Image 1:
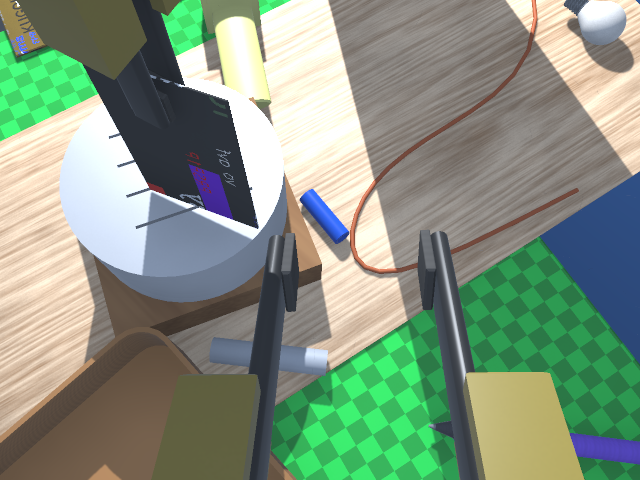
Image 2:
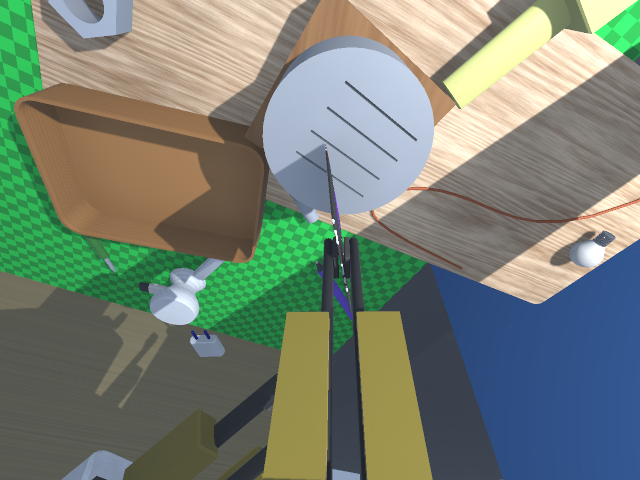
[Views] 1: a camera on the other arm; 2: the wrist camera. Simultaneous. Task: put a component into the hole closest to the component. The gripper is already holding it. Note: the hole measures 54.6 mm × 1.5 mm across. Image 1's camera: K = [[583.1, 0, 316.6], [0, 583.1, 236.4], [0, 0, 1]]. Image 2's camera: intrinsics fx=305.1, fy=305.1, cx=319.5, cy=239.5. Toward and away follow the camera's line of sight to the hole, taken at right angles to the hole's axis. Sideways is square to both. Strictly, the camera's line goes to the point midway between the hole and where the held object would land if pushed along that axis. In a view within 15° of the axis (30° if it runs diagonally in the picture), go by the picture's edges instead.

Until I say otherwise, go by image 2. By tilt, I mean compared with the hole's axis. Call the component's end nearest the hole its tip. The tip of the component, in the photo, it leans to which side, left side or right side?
left

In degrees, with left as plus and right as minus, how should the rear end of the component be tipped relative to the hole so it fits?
+3°

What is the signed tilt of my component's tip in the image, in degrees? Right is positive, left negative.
-3°

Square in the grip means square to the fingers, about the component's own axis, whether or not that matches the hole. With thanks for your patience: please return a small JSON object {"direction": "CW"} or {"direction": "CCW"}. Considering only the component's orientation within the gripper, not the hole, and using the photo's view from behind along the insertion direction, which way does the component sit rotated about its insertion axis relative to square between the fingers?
{"direction": "CCW"}

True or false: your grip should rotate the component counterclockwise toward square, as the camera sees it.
False

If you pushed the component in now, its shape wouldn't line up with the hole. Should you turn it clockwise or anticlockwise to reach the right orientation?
Turn it anticlockwise.

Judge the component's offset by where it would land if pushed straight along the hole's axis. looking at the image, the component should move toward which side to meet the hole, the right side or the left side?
the left side

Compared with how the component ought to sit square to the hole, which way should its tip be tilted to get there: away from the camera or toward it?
Toward it

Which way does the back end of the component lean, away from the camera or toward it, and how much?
Toward the camera, 4 degrees.

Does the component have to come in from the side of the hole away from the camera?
Yes

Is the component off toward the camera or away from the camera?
away from the camera

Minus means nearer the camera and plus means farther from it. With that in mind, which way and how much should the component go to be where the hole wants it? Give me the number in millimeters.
-4.6 mm
